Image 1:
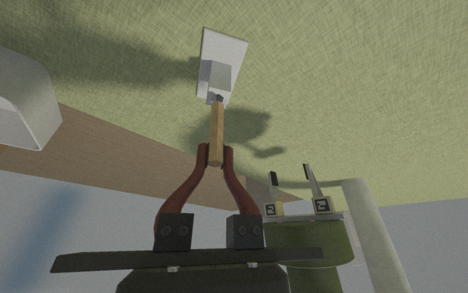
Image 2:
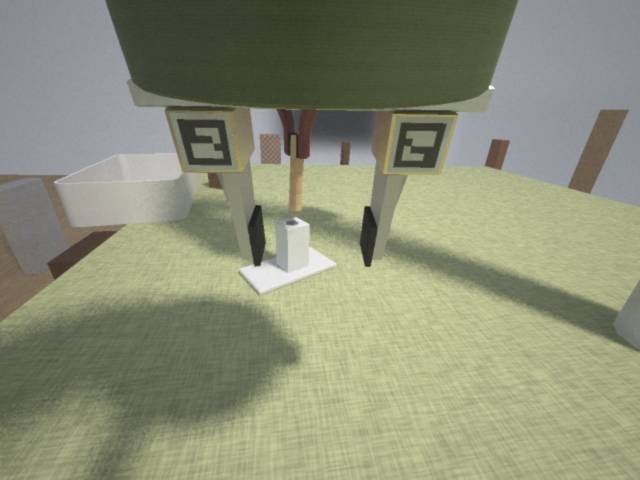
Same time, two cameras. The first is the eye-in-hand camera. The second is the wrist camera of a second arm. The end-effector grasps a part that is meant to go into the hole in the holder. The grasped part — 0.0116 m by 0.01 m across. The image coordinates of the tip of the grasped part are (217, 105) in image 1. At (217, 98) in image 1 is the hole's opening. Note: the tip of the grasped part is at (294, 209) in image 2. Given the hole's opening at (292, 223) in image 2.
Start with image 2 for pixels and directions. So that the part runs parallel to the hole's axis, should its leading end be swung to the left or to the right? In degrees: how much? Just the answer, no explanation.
Right, 2°
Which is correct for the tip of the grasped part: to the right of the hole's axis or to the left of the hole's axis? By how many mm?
Right, 2.3 mm
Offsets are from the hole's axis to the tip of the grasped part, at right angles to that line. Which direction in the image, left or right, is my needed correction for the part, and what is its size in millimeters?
Left, 2.3 mm
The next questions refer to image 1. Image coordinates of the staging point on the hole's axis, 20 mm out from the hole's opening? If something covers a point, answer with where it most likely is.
(216, 114)
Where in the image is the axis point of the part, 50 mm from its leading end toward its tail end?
(215, 154)
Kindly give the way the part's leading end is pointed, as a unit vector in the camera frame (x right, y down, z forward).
[-0.03, -0.84, 0.54]
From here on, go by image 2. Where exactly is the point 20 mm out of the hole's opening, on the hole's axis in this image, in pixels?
(292, 200)
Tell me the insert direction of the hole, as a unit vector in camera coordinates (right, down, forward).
[-0.04, 0.90, 0.42]
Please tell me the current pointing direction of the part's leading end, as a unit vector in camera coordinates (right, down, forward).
[-0.08, 0.90, 0.42]
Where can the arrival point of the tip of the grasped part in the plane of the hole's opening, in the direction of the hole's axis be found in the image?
(295, 222)
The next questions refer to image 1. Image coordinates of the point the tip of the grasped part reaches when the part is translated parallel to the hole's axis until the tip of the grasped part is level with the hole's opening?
(218, 96)
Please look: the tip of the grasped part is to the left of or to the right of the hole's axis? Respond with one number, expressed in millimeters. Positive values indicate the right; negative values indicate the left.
0.4
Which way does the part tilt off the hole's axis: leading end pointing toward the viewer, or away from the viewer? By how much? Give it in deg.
Away, 2°
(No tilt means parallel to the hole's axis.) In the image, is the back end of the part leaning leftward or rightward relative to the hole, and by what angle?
Rightward, 2°
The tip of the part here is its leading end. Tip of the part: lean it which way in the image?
Right
